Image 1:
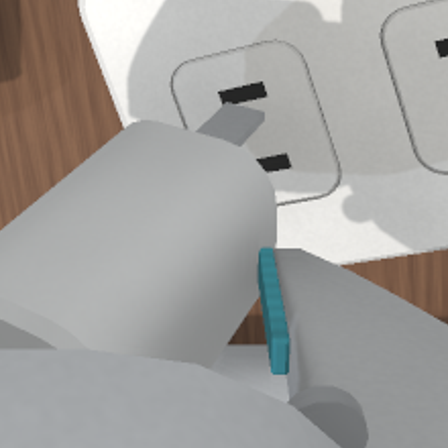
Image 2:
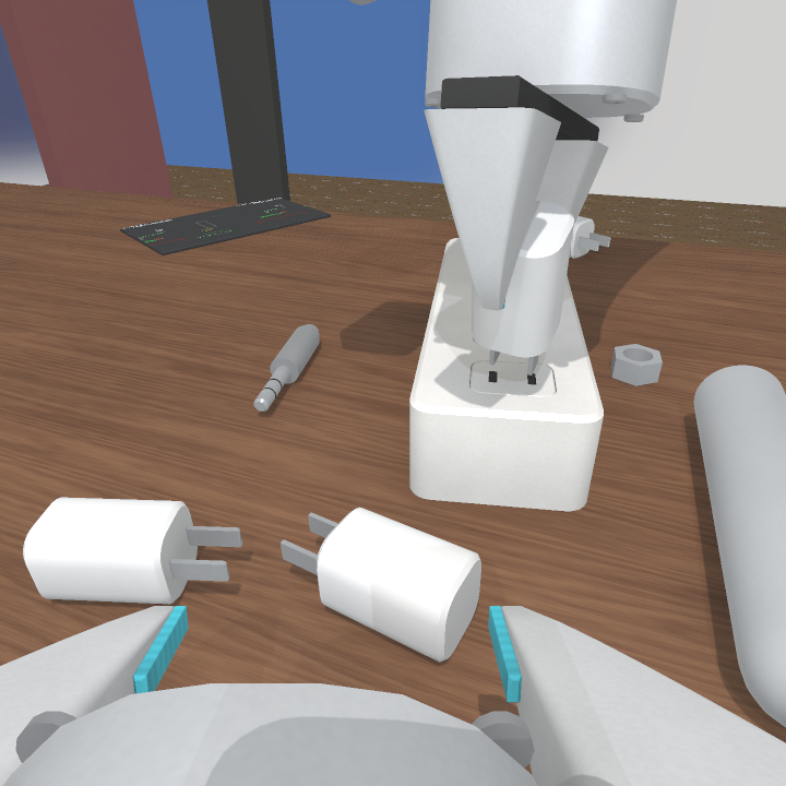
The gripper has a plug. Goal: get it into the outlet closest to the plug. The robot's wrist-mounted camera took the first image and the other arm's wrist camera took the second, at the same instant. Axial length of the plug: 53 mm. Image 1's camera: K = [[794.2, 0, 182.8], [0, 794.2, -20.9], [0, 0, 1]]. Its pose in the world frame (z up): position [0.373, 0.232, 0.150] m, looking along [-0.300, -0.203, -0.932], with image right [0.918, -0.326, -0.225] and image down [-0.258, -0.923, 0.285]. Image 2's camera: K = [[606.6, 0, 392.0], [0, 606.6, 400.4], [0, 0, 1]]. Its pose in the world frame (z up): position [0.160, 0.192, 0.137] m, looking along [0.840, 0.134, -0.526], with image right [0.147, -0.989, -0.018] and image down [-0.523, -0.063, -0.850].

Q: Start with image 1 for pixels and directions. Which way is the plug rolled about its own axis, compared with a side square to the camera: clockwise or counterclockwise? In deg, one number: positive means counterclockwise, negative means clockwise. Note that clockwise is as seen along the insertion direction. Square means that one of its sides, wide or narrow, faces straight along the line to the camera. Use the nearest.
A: 35

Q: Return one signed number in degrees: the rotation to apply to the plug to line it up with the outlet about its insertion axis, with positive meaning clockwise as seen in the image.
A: -19

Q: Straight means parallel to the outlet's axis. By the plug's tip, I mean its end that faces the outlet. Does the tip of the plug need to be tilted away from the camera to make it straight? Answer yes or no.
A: yes

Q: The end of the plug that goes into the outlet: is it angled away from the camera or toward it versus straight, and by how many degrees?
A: Toward the camera, 8°

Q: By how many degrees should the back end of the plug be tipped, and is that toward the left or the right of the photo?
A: 16°, toward the right.
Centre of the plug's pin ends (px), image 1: [246, 146]
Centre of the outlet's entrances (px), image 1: [255, 129]
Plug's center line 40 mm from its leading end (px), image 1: [89, 318]
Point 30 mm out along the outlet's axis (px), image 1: [221, 241]
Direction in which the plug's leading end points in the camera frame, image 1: [0.50, -0.31, 0.80]
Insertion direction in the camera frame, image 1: [0.22, -0.28, 0.93]
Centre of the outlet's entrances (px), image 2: [512, 377]
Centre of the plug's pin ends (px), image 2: [513, 364]
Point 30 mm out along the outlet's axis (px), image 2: [520, 292]
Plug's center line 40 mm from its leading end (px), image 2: [520, 263]
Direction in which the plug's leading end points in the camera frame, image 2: [0.10, 0.65, 0.75]
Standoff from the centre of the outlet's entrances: 0.0054 m
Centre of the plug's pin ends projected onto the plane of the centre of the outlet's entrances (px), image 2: [512, 378]
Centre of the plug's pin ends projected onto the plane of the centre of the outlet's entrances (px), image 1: [251, 130]

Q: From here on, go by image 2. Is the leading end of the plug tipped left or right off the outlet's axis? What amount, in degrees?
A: Right, 1 degree

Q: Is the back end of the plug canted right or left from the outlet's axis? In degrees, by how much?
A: Left, 1 degree
